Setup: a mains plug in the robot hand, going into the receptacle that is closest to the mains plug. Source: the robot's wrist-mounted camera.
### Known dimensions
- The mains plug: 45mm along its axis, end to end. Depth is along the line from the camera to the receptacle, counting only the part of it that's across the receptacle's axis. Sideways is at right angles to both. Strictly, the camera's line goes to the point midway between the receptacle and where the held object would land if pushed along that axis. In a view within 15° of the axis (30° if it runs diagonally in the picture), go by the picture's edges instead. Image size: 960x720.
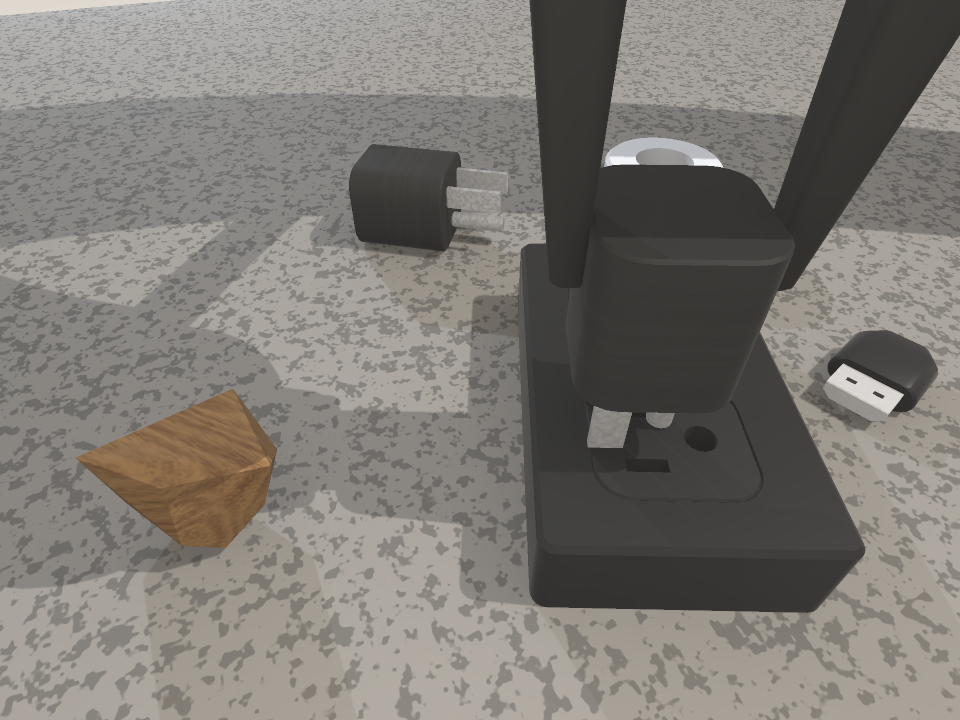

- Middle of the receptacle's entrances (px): (668, 438)
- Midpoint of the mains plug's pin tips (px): (627, 419)
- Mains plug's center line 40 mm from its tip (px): (674, 237)
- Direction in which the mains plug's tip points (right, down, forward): [0.00, 0.72, 0.69]
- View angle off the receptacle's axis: 42.5°

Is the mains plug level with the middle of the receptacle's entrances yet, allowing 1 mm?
Yes
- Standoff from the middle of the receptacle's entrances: 0.2 mm
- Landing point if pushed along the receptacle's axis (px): (626, 420)
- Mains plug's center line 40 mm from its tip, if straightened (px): (674, 236)

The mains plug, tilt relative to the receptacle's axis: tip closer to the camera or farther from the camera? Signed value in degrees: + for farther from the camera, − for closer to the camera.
0.3

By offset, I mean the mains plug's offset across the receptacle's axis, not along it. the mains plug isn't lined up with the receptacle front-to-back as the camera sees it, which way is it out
back, away from the camera

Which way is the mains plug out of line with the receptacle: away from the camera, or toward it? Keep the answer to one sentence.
It is out of line away from the camera.

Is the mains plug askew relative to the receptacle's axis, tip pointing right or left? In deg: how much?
Left, 0.1°

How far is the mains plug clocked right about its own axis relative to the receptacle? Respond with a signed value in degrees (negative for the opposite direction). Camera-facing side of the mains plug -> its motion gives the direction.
0.0
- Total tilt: 0.3°
